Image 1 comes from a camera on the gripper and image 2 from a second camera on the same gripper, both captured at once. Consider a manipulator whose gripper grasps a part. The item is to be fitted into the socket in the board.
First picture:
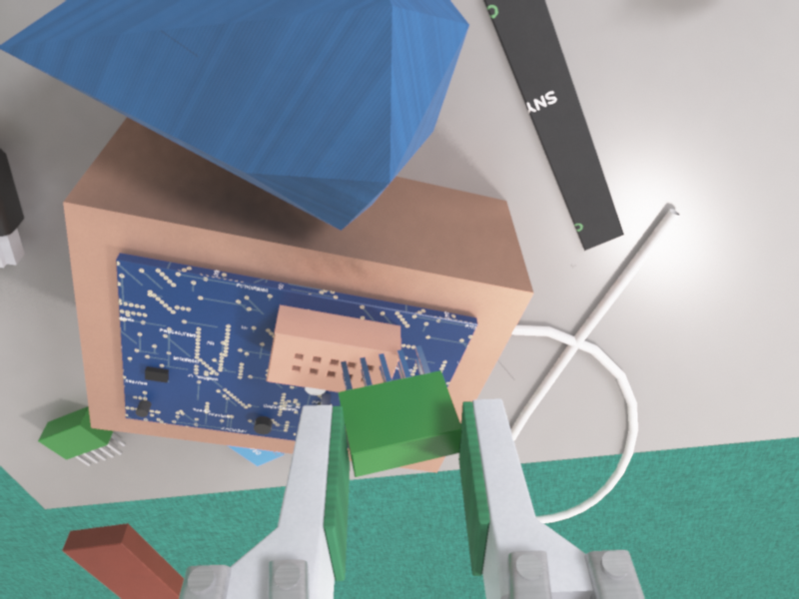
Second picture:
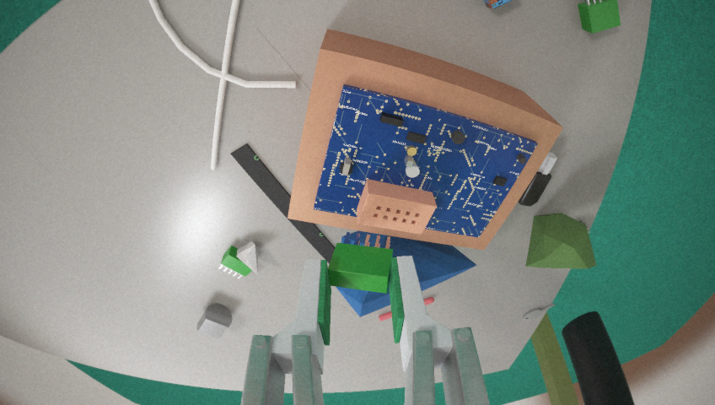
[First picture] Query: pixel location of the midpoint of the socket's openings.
x=332, y=368
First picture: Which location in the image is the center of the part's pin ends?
x=381, y=361
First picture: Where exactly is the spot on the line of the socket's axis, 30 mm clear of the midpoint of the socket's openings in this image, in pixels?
x=324, y=458
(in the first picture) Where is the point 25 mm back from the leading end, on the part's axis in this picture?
x=404, y=441
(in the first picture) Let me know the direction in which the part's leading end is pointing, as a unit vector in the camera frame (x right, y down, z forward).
[-0.24, -0.70, 0.67]
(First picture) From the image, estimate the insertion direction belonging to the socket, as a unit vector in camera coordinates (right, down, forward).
[-0.02, -0.66, 0.75]
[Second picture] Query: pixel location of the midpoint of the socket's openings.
x=397, y=215
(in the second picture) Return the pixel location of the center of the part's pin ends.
x=368, y=239
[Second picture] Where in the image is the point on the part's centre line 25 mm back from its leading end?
x=359, y=276
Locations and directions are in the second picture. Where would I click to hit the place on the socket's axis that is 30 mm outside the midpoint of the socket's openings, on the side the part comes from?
x=404, y=262
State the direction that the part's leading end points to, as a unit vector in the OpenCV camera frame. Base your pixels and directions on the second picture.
[0.19, -0.57, 0.80]
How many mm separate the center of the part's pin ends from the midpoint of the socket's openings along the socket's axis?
6.4 mm
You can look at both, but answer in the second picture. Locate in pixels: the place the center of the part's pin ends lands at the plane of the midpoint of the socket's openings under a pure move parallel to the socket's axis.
x=367, y=230
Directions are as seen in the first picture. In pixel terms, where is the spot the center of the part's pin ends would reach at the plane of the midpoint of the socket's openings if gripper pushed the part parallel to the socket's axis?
x=381, y=344
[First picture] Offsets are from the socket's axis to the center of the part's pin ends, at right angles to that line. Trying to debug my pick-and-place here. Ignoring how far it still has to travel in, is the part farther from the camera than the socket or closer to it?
Closer
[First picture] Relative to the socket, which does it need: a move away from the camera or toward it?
away
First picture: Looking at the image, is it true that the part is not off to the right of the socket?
No
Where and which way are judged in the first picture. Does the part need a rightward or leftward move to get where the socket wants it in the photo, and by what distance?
Leftward, 13.5 mm
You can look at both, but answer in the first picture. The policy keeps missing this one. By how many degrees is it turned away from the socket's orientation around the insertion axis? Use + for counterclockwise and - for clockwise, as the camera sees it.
16°
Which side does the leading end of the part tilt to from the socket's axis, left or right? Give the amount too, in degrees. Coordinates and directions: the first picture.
left, 13 degrees
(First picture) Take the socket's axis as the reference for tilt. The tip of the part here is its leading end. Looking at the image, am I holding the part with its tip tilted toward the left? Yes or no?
Yes
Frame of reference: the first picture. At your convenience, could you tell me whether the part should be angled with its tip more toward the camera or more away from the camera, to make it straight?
Away
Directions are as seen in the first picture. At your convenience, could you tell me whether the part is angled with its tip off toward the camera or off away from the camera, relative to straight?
Toward
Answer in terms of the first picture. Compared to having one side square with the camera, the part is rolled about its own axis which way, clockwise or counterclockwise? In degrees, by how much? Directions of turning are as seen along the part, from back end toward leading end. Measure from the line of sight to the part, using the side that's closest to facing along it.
clockwise, 8 degrees
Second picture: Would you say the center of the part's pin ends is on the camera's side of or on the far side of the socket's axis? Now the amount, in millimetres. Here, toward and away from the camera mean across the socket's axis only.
far side, 7.7 mm
